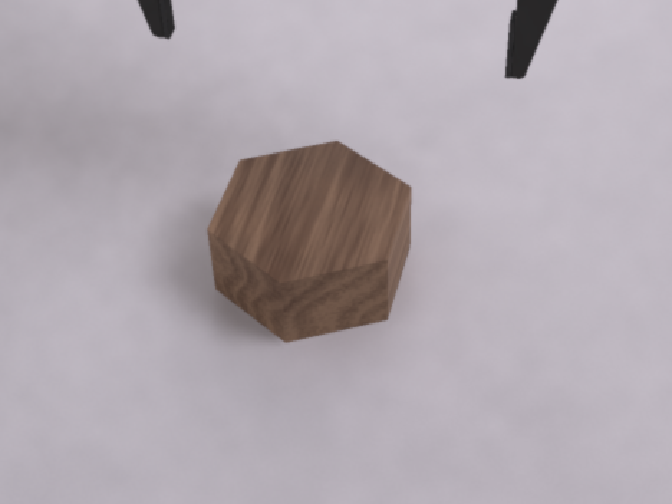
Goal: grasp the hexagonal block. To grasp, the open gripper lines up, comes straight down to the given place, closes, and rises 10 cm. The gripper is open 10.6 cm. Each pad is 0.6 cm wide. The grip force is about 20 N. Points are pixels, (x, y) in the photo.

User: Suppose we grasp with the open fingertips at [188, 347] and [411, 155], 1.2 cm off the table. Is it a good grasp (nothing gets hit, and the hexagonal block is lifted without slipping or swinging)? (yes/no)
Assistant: yes
